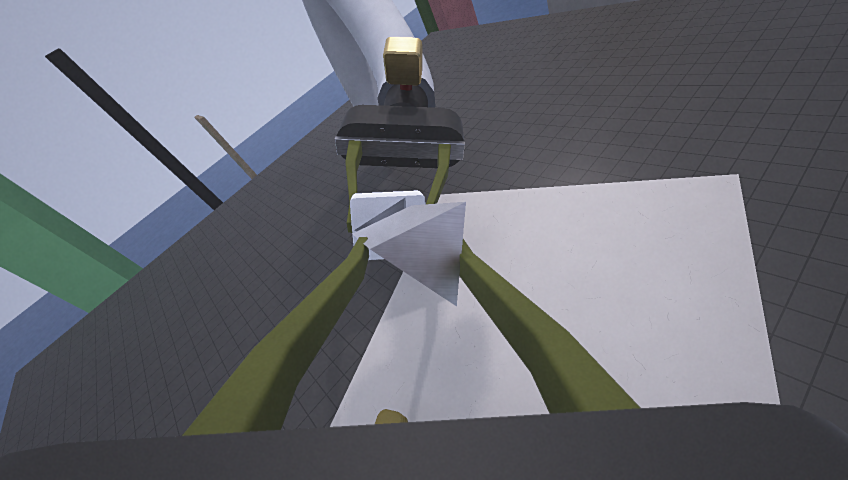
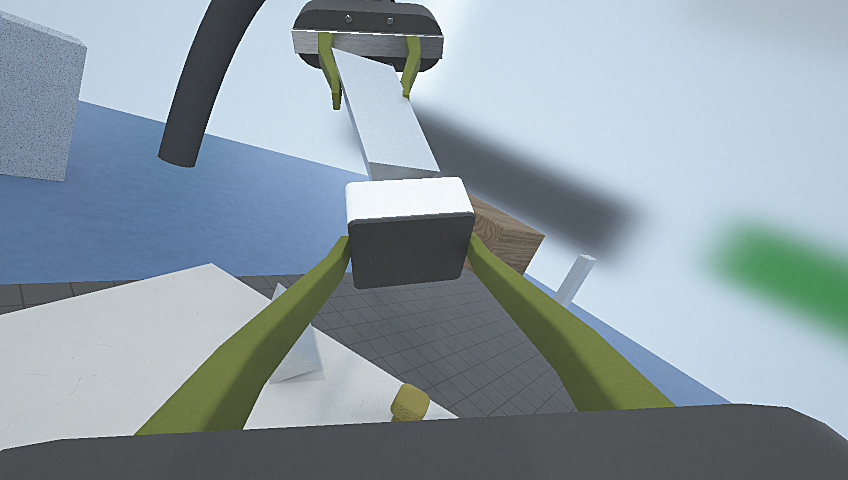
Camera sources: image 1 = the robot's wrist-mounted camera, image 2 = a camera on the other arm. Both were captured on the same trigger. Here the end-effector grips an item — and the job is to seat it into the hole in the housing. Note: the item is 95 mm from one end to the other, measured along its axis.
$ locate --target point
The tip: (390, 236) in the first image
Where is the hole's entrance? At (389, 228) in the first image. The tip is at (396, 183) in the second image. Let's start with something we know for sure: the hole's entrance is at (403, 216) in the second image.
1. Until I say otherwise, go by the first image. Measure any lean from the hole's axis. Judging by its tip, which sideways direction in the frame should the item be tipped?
Right
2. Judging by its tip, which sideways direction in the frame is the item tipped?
Left
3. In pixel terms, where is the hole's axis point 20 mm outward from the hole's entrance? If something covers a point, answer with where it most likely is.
(390, 234)
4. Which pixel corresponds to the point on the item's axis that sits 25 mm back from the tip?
(397, 239)
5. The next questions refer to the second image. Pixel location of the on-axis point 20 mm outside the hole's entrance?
(397, 189)
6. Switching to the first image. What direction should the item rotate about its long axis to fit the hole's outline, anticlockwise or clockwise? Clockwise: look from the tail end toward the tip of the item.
anticlockwise
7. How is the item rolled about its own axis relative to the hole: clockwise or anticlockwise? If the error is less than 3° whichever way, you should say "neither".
clockwise
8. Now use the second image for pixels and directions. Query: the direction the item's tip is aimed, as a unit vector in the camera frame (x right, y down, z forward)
[0.31, 0.82, -0.48]
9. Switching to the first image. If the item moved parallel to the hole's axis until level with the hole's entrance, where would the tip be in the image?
(389, 228)
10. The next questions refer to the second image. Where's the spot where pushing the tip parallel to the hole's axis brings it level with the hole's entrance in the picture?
(403, 216)
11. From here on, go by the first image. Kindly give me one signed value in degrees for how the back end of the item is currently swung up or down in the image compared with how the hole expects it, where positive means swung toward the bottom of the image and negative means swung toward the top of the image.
-10°
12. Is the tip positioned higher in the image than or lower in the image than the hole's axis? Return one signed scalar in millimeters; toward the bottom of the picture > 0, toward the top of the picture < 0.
-0.1
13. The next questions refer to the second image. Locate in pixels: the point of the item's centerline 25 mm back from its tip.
(384, 149)
